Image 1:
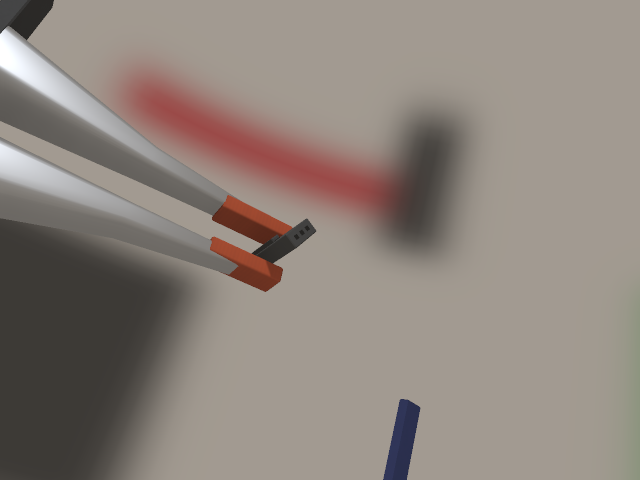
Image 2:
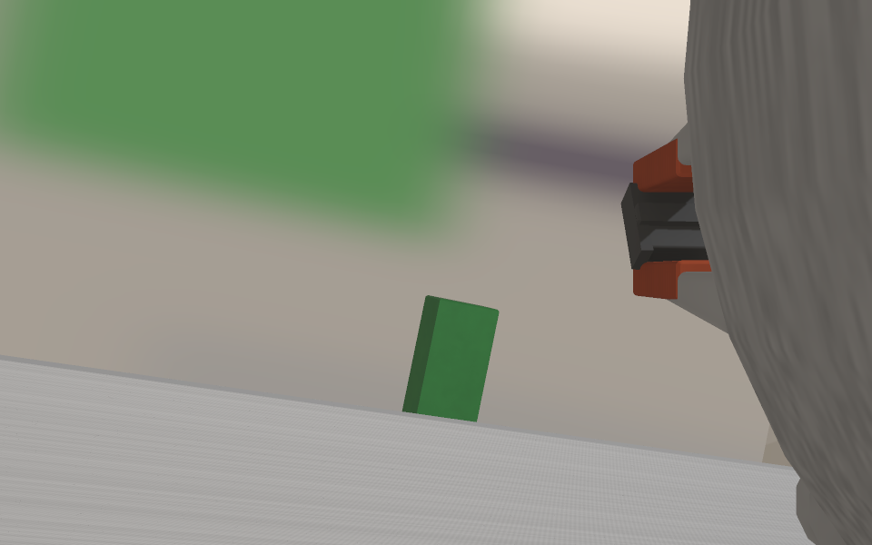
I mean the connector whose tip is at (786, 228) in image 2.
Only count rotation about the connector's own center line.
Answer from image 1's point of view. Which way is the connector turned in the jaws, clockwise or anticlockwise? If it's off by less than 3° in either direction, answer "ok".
clockwise
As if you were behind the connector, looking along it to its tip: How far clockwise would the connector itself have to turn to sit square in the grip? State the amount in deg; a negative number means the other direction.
31
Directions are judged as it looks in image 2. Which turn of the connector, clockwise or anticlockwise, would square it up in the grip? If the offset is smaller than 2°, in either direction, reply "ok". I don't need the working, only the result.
clockwise
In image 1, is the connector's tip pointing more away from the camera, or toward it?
toward
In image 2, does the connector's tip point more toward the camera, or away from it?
away
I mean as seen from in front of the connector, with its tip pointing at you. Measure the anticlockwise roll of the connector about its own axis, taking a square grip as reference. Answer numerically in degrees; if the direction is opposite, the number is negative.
-31
